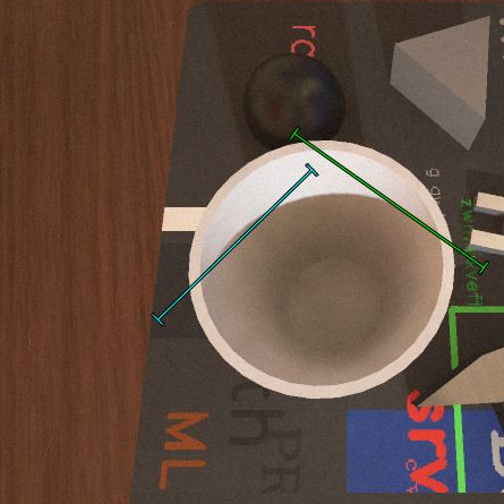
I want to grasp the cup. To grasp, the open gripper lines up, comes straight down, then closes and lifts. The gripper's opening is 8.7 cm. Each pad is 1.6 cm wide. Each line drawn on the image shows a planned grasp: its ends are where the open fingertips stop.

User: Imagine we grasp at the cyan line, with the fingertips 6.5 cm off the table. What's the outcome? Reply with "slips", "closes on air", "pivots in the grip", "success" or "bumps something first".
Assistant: slips
